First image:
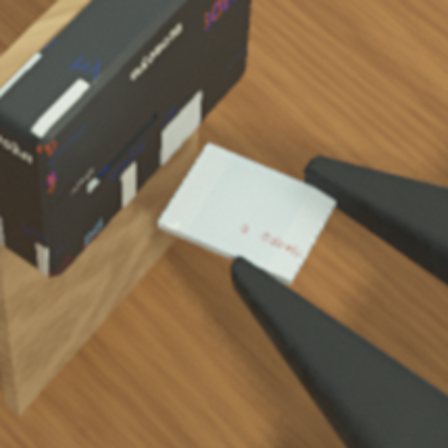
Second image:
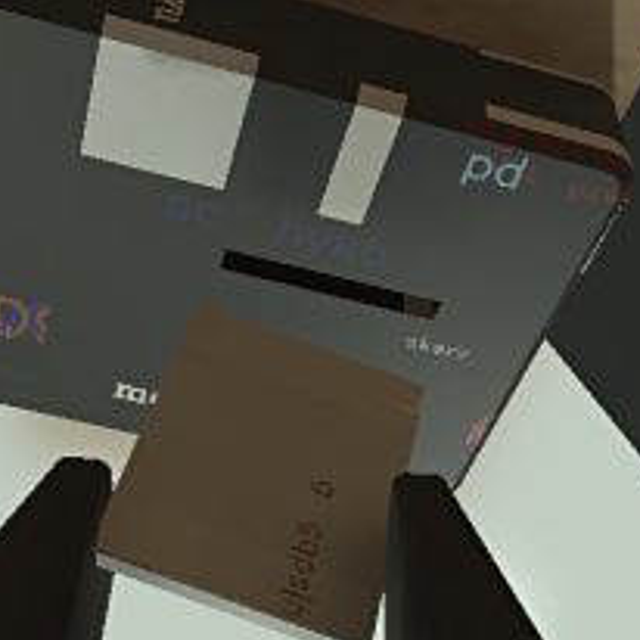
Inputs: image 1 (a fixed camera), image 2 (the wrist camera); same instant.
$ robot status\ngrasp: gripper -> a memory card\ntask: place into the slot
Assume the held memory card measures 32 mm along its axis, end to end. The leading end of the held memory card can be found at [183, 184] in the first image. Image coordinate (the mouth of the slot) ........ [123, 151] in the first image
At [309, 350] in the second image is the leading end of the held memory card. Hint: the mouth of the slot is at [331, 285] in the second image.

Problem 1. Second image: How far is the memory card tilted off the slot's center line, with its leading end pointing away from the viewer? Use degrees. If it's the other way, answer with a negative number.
1
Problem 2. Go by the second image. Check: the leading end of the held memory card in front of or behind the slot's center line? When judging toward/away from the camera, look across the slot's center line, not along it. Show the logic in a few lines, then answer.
The second image: leading end at [309, 350], slot at [331, 285]
The first image: leading end at [183, 184], slot at [123, 151]
Let g be the gap along the axis, d the offset away from the second image's camera, and s the offset to the right in the second image
s ≈ -1.9 mm
In the second image it looks 6.5 mm out along the axis: 0.64 g + 0.77 d + 0.01 s = 6.5
In the first image it looks 15.0 mm out along the axis: 0.94 g - 0.34 d - 0.09 s = 15.0
Solving: g = 14.5 mm, d = -3.6 mm
Final answer: in front
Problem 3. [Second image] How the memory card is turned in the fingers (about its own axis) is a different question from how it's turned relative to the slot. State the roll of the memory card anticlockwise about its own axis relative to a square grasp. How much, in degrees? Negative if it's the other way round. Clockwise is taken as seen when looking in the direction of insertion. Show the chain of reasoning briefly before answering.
Across its leading end, its midline runs from [196, 307] to [421, 392]
Square in the fingers, that would run from [193, 330] to [429, 370]
So it's rolled about 15° clockwise
Final answer: -15
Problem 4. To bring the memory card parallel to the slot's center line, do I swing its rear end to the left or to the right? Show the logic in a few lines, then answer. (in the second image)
Leading end at [309, 350]
30 mm back along its center line: [233, 587]
If it were straight, that would be at [293, 599]
The difference has a component of 60.3 px to the left
At about 12.27 px/mm, that's 60.3 / 12.27 = 4.9 mm
Its rear end leans asin(4.9 / 30) = 9° that way, so its leading end points to the right
Final answer: right
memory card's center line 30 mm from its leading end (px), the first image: [305, 237]
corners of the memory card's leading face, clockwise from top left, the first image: [207, 142], [207, 148], [157, 227], [157, 221]
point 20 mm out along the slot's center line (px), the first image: [195, 197]
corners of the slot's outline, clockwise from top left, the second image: [225, 248], [442, 302], [433, 320], [219, 268]
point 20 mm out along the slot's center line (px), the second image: [325, 415]
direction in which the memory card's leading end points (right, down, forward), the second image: [0.22, -0.66, 0.72]
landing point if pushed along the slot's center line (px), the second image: [315, 259]
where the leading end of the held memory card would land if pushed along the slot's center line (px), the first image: [131, 151]
